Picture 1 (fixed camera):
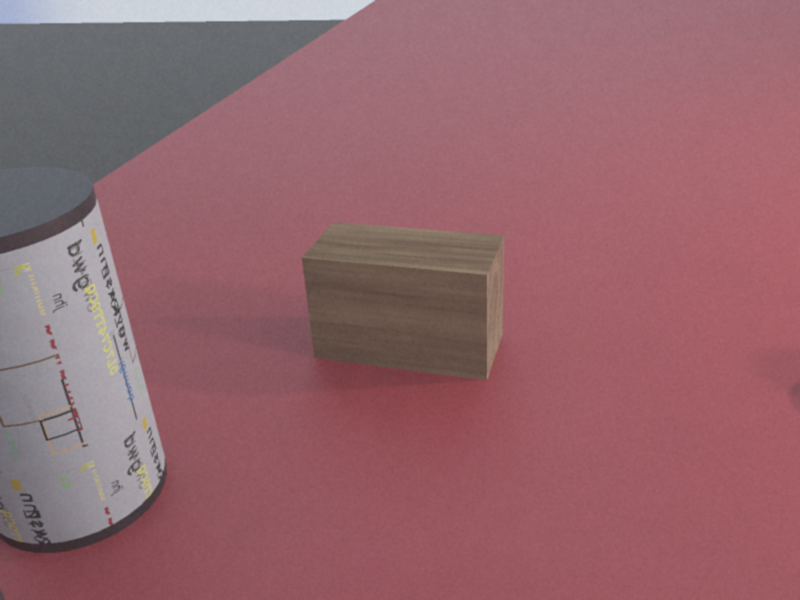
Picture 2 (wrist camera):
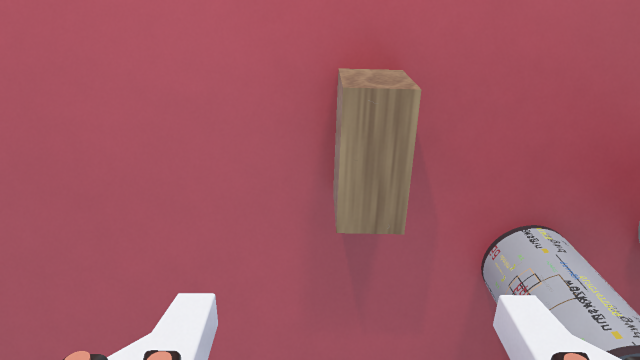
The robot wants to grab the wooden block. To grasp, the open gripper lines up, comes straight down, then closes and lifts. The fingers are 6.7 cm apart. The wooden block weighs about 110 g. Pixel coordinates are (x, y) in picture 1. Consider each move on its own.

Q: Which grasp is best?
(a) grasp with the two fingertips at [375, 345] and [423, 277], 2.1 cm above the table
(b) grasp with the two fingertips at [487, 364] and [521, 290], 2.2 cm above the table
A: (a)
